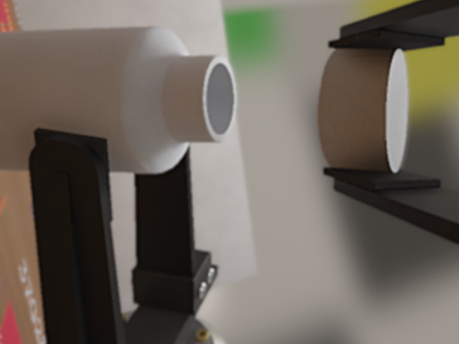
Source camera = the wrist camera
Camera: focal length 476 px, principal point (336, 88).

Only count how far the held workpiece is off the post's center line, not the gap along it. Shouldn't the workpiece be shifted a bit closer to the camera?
No

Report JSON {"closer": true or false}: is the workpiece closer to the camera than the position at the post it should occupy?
{"closer": true}

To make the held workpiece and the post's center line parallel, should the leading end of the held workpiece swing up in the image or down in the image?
Down

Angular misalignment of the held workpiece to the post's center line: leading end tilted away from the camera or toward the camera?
Away

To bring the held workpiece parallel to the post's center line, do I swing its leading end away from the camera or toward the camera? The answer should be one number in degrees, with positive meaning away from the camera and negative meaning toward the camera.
-8.6

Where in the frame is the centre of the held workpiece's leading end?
(337, 107)

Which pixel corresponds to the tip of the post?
(221, 98)

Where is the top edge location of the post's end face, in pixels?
(221, 56)

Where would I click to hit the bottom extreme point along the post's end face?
(221, 141)

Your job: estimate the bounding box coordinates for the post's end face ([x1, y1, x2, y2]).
[203, 56, 236, 141]

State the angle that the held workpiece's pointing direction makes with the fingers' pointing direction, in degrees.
45.4°

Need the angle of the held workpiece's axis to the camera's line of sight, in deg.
73.0°

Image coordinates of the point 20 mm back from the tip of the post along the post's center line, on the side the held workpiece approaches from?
(295, 98)

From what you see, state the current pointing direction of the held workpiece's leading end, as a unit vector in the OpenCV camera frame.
[-0.96, -0.03, 0.29]

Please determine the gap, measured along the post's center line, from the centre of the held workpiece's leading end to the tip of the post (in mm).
31.4 mm

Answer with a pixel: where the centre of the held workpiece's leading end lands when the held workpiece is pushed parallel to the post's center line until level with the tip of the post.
(214, 108)

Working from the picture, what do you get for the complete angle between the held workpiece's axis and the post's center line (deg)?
8.9°
